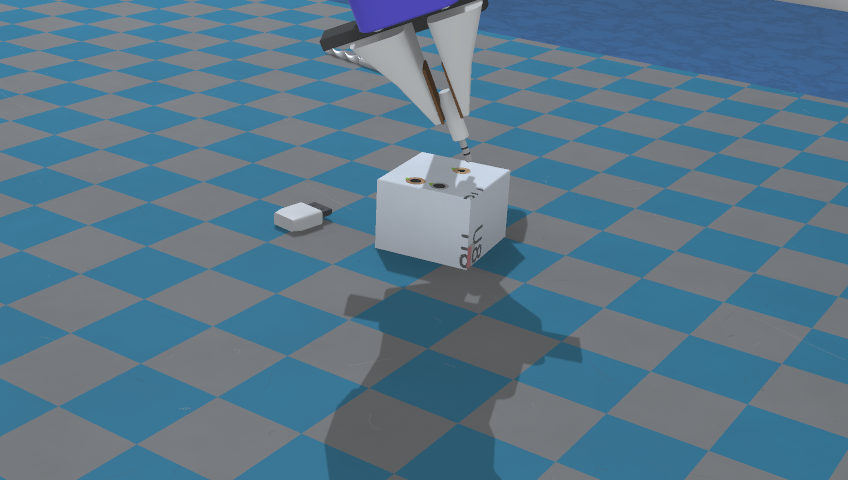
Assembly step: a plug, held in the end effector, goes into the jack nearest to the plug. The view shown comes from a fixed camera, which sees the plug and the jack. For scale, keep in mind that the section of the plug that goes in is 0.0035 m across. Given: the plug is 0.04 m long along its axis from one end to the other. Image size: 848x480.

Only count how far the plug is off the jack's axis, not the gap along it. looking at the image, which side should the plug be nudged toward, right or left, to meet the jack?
left
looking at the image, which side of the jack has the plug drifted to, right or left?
right
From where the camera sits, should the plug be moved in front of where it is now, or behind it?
behind
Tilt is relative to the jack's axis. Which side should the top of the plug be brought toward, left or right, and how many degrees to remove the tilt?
Right, 22°
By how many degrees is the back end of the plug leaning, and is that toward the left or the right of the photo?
22°, toward the left.
